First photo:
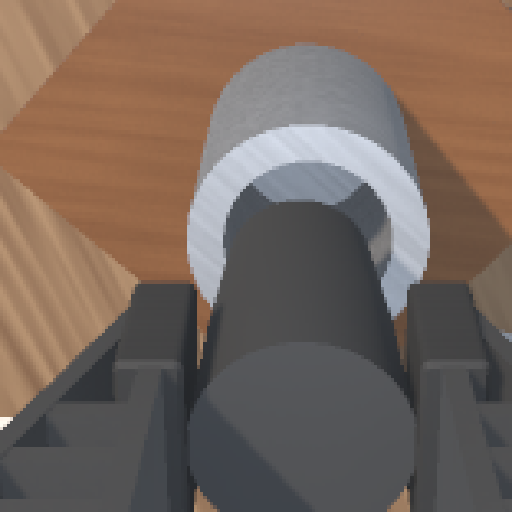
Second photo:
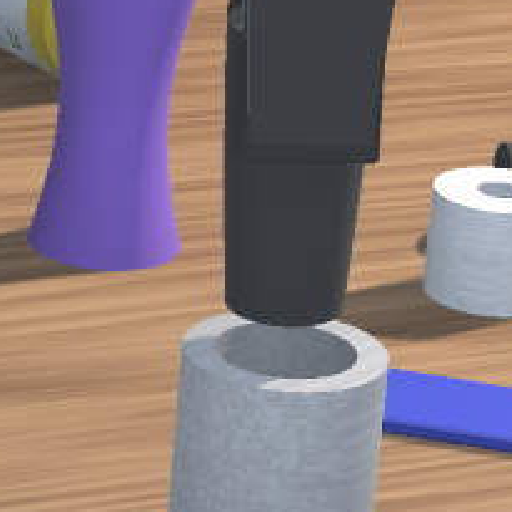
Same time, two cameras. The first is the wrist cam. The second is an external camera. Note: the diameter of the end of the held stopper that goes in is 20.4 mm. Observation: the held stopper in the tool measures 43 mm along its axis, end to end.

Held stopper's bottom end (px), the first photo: (299,267)
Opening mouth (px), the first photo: (308,242)
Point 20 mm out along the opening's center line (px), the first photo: (308,303)
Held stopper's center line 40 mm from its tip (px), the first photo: (302,428)
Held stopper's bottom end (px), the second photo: (284,303)
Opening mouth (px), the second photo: (285,350)
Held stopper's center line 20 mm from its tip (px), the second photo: (292,175)
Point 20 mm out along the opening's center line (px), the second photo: (297,222)
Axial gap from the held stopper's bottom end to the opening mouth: 6.8 mm
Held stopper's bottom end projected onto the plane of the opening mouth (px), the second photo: (280,347)
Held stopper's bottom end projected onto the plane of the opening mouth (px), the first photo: (299,247)

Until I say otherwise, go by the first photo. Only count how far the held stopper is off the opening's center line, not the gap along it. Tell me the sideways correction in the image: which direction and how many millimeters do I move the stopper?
Right, 1.1 mm

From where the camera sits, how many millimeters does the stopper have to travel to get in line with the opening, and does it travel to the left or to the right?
1.1 mm, to the right

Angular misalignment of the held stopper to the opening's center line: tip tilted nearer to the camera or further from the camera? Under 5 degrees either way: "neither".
neither

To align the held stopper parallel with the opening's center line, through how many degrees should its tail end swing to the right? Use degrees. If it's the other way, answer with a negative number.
0

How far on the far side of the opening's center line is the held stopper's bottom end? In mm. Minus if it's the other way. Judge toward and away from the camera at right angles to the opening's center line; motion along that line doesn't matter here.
+0.7

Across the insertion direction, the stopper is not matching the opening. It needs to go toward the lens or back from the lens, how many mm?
Toward the lens, 0.7 mm.
